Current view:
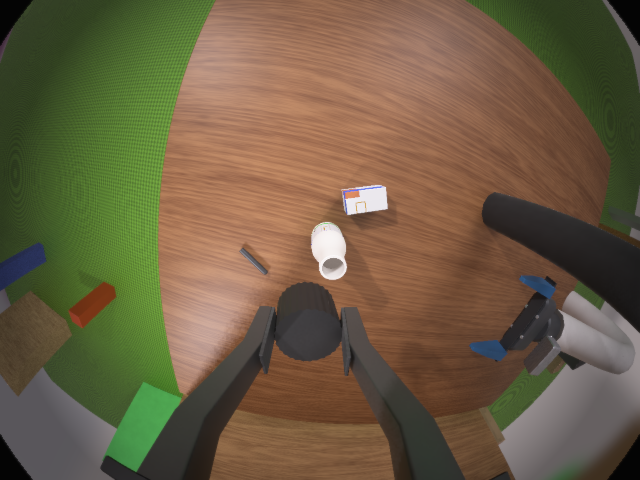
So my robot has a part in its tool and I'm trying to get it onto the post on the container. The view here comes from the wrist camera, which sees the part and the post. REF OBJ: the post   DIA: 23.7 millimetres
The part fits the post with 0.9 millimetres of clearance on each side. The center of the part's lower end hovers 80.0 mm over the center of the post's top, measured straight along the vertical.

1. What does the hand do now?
Tilt the part's tail end 4 deg left and 4 deg away from the camera, pivoting on its leading end. Move the part 2.00 cm right and 1.89 cm away from the camera. Then slide it straight on.

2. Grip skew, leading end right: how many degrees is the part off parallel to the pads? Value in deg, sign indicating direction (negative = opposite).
-6
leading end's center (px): (305, 307)
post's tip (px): (333, 268)
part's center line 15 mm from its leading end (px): (307, 323)
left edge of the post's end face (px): (320, 269)
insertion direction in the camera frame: [-0.04, -0.33, 0.94]
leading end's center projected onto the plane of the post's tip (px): (307, 250)
